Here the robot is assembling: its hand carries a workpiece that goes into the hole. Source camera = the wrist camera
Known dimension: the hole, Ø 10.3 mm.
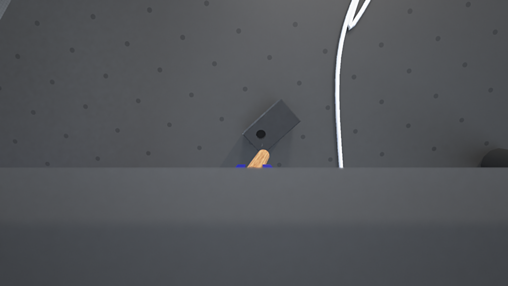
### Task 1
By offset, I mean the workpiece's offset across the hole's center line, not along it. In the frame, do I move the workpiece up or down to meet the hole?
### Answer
up
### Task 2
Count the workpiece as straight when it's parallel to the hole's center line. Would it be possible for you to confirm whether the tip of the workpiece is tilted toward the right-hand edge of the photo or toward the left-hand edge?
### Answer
It is tilted toward the right-hand edge.
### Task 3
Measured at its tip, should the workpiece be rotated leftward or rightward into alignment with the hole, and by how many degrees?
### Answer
Leftward, 10°
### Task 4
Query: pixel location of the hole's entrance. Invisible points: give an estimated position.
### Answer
(260, 134)
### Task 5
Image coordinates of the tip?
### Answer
(263, 155)
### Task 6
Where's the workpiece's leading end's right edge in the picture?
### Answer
(269, 155)
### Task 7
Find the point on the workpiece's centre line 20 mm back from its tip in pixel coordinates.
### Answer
(259, 162)
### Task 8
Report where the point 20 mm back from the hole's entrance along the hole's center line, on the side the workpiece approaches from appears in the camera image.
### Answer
(261, 137)
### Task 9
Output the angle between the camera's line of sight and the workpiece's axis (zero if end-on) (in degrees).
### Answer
15 degrees
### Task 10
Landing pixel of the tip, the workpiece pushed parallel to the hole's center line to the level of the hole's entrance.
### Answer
(260, 141)
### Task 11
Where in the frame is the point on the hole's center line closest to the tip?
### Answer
(264, 145)
